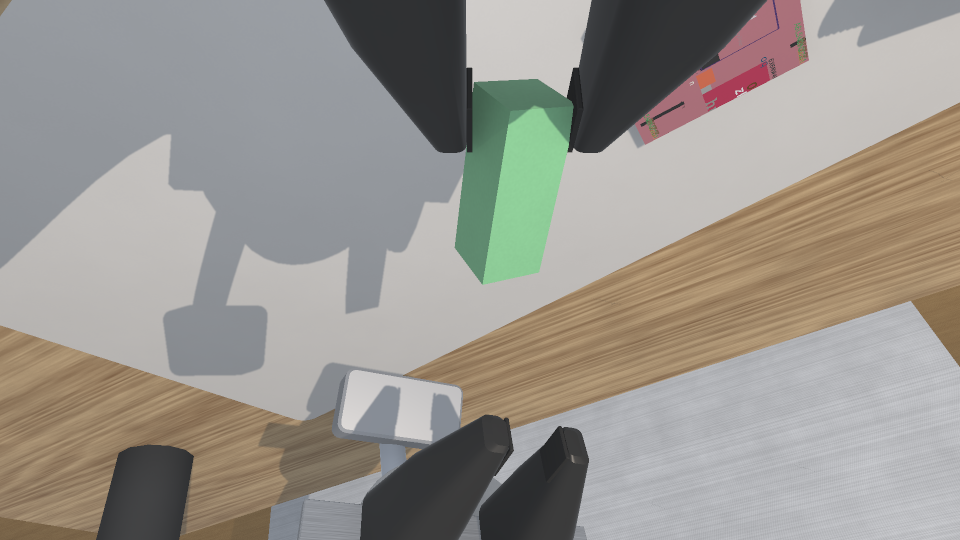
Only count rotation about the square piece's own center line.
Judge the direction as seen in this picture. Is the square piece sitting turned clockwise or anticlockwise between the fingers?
Anticlockwise
